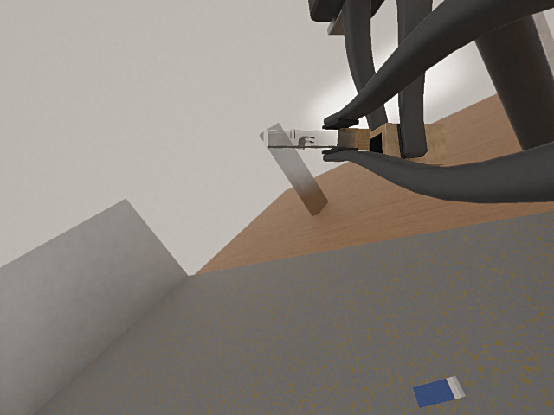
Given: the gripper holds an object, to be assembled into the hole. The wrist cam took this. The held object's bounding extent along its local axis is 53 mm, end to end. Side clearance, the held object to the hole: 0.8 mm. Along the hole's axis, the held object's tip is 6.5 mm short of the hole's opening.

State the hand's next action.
Twist the object 18° anticlockwise, as seen from its rear end. Shift the object 5.0 mm toward the bottom of the picture. Then slide it straight in.
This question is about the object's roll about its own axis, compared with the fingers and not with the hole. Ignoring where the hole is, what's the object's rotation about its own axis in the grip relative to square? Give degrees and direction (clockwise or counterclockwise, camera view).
10° clockwise
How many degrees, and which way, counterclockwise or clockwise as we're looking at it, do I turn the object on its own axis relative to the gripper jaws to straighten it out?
10 degrees counterclockwise
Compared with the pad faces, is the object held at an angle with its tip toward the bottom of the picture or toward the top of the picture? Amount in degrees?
up, 1°
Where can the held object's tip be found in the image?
[365, 139]
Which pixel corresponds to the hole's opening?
[375, 148]
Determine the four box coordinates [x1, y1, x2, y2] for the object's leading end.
[359, 128, 371, 149]
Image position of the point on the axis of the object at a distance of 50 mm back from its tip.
[271, 138]
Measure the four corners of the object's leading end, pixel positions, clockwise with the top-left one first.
[361, 128], [371, 128], [368, 149], [359, 148]
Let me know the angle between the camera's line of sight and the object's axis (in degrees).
63°
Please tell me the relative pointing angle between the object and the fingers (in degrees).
97°
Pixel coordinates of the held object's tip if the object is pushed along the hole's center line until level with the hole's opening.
[376, 139]
